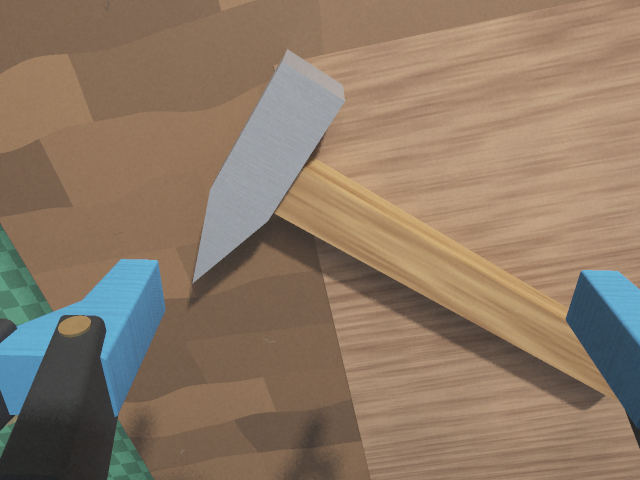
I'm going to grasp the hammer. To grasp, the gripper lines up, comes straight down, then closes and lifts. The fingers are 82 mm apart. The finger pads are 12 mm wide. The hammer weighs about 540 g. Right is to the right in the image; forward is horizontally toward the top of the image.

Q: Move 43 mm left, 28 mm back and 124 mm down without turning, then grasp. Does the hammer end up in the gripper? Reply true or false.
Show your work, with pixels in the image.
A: Open fingertips: (151, 178) and (339, 182)
Their height above the table: 12 mm
Way in: a finger hits the hammer at (339, 189).
Answer: false

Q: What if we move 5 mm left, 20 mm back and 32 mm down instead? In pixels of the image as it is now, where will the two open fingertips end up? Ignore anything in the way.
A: (187, 280) and (489, 287)
